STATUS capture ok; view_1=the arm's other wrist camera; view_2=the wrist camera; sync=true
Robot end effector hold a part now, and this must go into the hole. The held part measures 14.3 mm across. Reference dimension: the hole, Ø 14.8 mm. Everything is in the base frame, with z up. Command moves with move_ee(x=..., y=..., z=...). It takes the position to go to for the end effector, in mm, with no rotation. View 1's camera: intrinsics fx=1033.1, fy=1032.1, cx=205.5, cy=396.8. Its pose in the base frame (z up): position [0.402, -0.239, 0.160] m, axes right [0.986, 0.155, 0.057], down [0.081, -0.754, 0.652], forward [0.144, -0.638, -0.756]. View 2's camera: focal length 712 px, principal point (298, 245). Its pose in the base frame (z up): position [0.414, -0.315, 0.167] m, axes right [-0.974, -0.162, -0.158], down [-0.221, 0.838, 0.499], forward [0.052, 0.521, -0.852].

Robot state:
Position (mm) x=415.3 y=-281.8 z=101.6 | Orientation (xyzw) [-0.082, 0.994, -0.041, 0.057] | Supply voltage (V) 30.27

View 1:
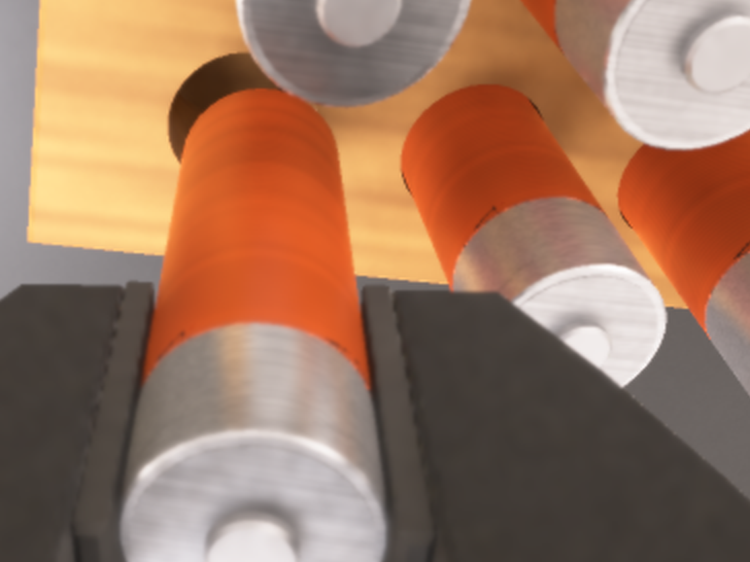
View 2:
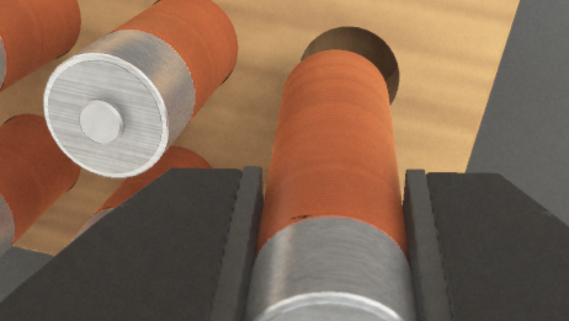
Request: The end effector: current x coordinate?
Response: 415.3 mm
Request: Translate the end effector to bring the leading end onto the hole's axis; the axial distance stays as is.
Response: move_ee(x=414.5, y=-282.4, z=101.6)
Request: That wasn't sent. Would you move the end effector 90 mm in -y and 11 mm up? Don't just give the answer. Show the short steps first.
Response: Now at x=415.3 y=-281.8 z=101.6
Move by x=0.0 y=-90.0 z=11.0
x: 415.3 + 0.0 = 415.3
y: -281.8 - 90.0 = -371.8
z: 101.6 + 11.0 = 112.6
So: move_ee(x=415.3, y=-371.8, z=112.6)
